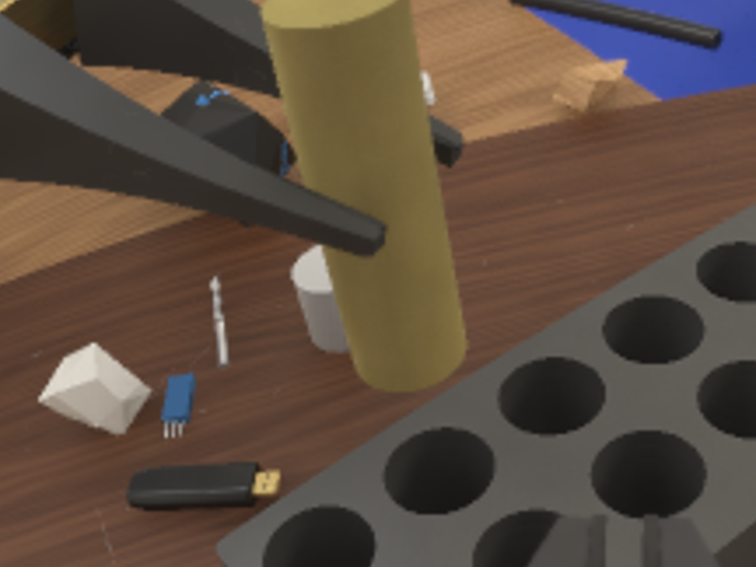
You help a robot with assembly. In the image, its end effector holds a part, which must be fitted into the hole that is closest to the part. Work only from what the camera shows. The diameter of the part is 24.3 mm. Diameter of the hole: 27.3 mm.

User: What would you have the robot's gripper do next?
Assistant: It's lined up and straight, so push it straight in.
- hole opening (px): (439, 469)
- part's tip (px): (410, 350)
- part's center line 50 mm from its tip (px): (366, 153)
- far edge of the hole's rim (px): (429, 429)
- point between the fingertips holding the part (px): (420, 194)
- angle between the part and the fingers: 73°
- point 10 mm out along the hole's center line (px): (432, 442)
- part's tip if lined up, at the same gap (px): (410, 350)
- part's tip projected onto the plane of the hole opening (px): (438, 470)
